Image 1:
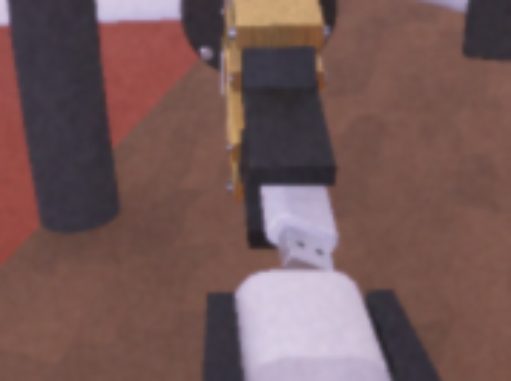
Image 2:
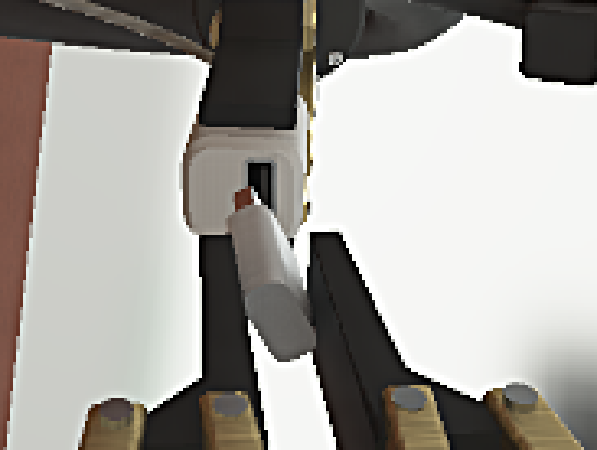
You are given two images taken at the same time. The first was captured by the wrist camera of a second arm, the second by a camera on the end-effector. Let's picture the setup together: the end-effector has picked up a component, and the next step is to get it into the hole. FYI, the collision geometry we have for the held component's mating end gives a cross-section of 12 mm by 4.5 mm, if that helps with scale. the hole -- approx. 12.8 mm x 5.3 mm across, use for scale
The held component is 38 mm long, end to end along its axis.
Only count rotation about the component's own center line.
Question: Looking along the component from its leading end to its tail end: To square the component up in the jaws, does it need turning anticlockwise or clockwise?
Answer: anticlockwise
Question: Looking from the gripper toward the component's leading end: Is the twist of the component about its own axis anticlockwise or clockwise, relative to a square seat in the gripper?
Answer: anticlockwise
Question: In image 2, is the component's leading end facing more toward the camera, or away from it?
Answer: away
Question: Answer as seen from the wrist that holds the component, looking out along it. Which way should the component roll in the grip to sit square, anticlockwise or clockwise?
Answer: clockwise
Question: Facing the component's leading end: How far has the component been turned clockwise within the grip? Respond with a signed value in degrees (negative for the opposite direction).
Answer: 28
